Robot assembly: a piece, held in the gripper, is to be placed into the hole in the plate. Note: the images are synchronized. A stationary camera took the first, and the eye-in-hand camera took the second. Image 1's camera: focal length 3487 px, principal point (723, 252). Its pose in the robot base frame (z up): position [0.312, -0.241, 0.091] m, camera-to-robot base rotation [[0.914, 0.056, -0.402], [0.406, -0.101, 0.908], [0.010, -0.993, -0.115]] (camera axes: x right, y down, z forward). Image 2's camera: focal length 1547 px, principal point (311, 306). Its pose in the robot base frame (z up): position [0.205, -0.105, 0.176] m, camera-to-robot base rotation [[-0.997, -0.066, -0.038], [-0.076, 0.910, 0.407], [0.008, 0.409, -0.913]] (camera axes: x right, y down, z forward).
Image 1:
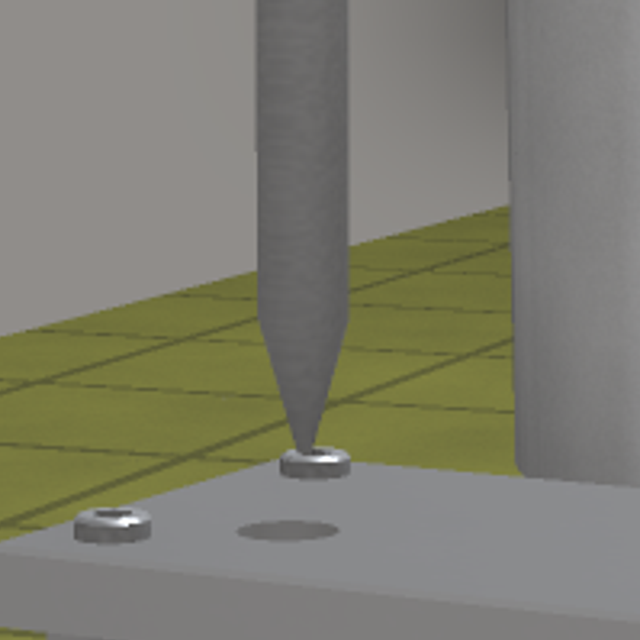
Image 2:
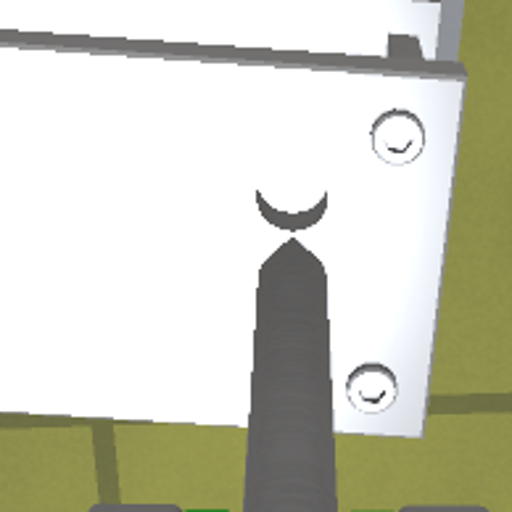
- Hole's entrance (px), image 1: (288, 530)
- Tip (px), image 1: (304, 453)
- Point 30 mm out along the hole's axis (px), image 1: (285, 41)
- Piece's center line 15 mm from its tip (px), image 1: (303, 212)
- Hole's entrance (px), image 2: (292, 197)
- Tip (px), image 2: (292, 241)
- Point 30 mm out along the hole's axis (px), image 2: (291, 346)
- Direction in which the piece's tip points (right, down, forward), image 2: [-0.01, -0.40, 0.91]
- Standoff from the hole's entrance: 4 mm
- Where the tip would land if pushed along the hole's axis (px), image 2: (292, 222)
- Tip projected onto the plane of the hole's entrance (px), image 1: (304, 524)

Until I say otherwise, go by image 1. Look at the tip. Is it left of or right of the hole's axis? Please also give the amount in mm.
1 mm right

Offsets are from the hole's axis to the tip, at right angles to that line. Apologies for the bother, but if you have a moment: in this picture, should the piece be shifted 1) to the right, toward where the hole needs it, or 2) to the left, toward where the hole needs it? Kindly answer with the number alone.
2

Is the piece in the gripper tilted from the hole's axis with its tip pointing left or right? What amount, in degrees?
0°

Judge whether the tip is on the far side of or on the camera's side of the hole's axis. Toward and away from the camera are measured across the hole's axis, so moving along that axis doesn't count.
Far side

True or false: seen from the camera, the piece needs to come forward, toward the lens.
True
